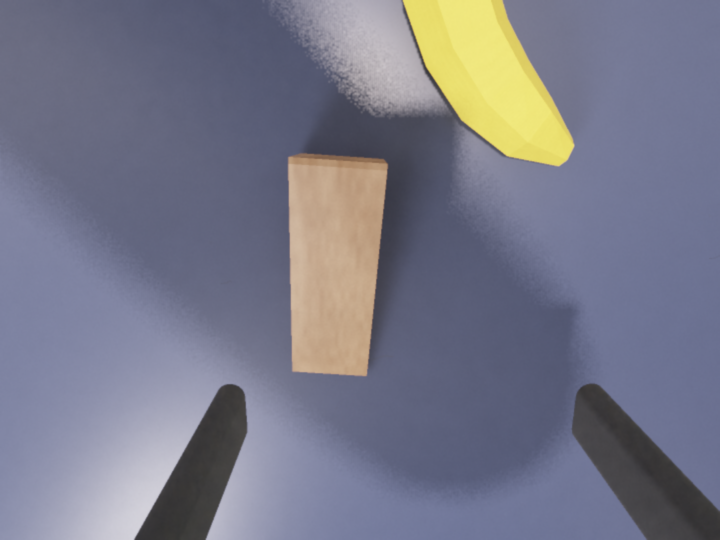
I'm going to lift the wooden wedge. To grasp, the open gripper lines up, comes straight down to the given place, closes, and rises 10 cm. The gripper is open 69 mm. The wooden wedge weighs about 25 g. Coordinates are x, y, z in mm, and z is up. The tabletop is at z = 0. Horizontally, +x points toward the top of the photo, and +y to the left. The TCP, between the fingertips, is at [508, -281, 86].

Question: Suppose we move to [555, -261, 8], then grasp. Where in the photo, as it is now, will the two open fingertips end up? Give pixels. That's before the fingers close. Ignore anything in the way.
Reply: [233, 166] and [434, 165]

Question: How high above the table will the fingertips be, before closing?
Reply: 8 mm

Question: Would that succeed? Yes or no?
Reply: Yes

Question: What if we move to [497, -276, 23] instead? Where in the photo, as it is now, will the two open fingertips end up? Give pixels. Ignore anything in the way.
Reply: [276, 339] and [476, 339]

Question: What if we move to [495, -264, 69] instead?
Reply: [199, 420] and [470, 420]

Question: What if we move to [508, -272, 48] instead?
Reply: [246, 339] and [486, 338]

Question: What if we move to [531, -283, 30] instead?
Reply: [288, 249] and [511, 248]

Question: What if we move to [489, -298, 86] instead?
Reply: [326, 486] and [634, 486]
